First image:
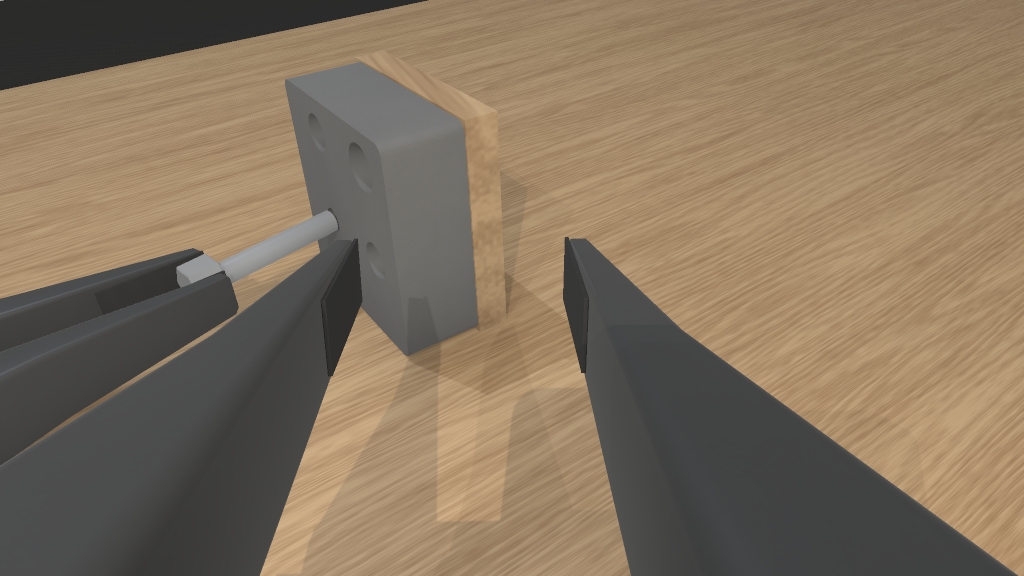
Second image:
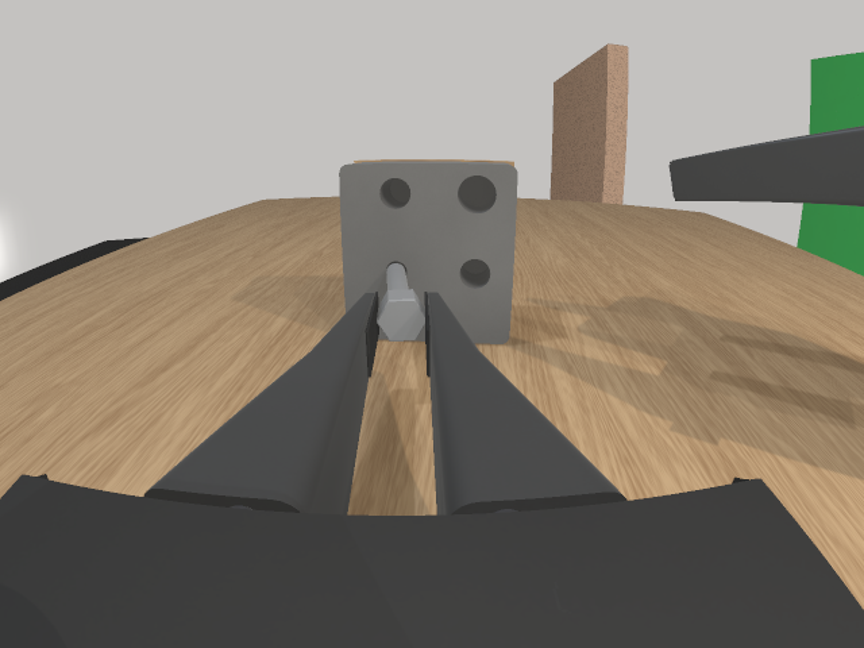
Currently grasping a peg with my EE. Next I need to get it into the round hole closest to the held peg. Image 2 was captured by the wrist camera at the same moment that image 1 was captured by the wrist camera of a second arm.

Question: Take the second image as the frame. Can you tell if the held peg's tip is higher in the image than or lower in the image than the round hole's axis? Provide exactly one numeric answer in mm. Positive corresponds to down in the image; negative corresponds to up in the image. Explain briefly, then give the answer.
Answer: Tip at (395, 272), round hole at (396, 271)
Gap along the axis ≈ 1.1 mm
Pushed straight in, it lands at (396, 271)
Its miss has a component of 0.1 px up in the image
Scale that way ≈ 1.97 px/mm
Offset = 0.1 / 1.97 = 0.1 mm
Answer: -0.1
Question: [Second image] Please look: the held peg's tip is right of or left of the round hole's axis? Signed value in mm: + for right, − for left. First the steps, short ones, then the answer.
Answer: Tip at (395, 272), round hole at (396, 271)
Gap along the axis ≈ 1.1 mm
Pushed straight in, it lands at (396, 271)
Its miss has a component of 0.3 px left
Scale that way ≈ 2.01 px/mm
Offset = 0.3 / 2.01 = 0.1 mm
Answer: -0.1
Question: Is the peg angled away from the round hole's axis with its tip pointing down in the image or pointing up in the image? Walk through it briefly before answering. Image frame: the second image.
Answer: Tip at (395, 272)
50 mm back along its center line: (400, 308)
If it were straight, that would be at (374, 305)
The difference has a component of 3.3 px down in the image
At about 2.43 px/mm, that's 3.3 / 2.43 = 1.4 mm
Its back end leans asin(1.4 / 50) = 2° that way, so its tip points up in the image
Answer: up
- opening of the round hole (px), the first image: (333, 220)
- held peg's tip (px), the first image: (331, 220)
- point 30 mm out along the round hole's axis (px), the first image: (262, 243)
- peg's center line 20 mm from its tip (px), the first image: (289, 241)
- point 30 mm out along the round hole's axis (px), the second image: (384, 289)
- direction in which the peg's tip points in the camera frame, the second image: [-0.11, -0.38, 0.92]
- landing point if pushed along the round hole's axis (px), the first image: (333, 219)
